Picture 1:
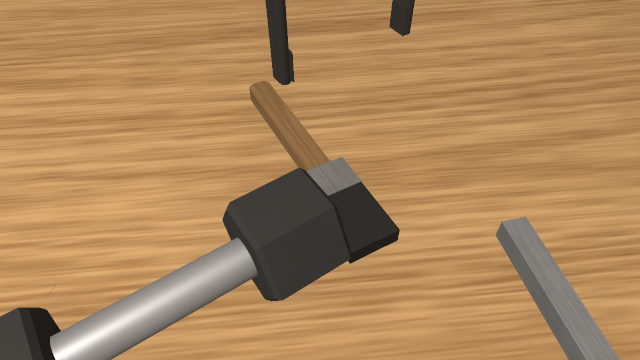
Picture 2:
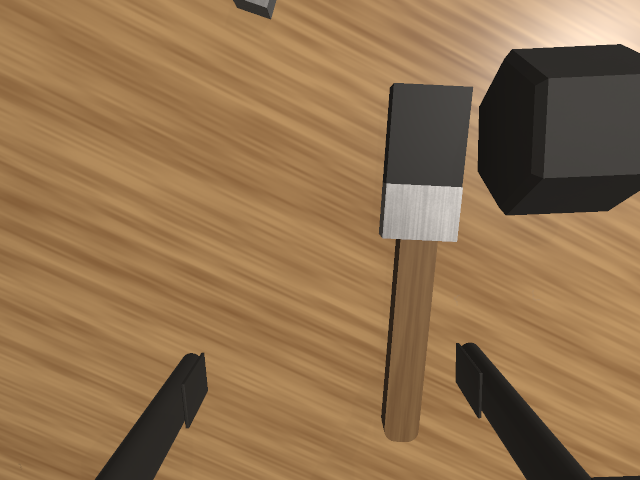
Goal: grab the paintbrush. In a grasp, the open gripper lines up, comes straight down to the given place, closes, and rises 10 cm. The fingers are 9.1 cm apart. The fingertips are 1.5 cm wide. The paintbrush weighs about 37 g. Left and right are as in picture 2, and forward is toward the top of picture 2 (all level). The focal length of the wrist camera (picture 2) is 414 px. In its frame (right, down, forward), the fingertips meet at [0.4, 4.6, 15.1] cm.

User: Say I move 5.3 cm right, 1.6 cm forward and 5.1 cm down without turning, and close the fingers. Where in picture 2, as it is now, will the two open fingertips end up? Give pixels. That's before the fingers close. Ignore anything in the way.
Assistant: [344, 289] and [535, 281]

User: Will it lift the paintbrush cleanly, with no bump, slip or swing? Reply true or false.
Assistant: false
